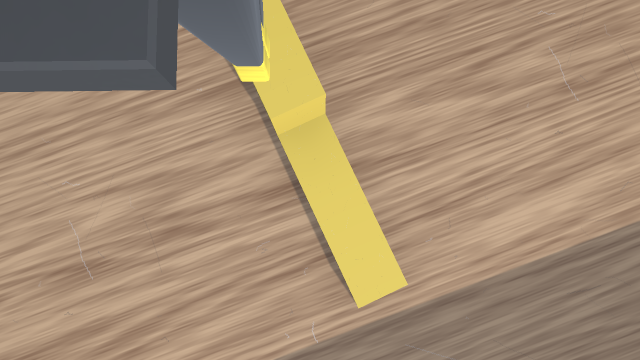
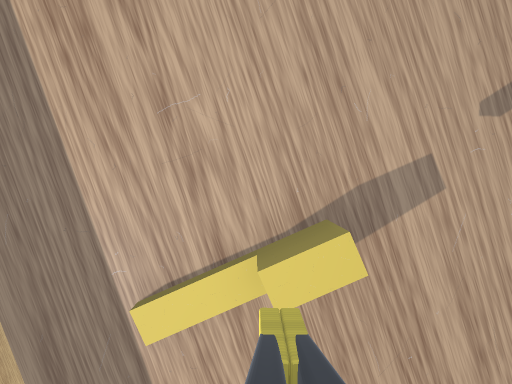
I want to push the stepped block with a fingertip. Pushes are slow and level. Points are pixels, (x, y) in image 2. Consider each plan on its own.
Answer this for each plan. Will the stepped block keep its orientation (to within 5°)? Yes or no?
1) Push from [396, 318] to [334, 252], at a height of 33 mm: No
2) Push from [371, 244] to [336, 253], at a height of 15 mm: Yes
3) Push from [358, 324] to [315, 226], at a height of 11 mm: No
